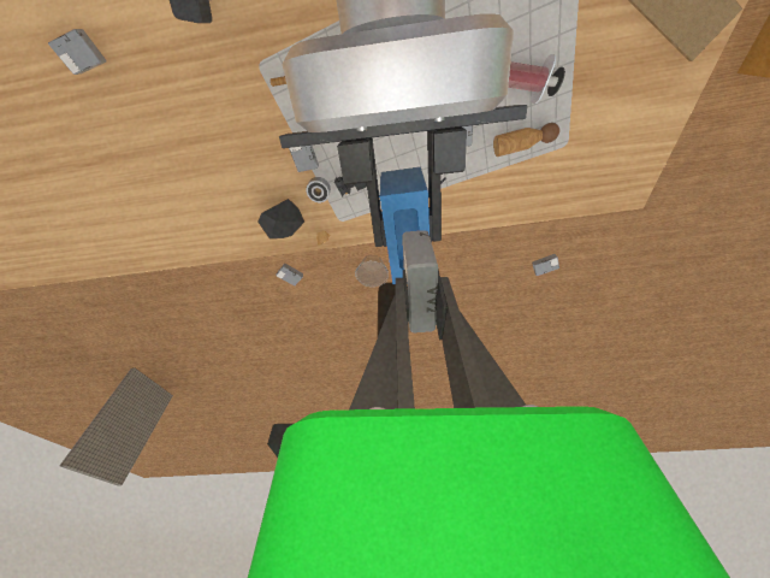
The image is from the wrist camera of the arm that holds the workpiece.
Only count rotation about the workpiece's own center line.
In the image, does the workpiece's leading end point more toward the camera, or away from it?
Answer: Away

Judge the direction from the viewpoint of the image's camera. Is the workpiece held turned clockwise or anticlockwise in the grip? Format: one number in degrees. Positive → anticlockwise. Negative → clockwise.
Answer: +3
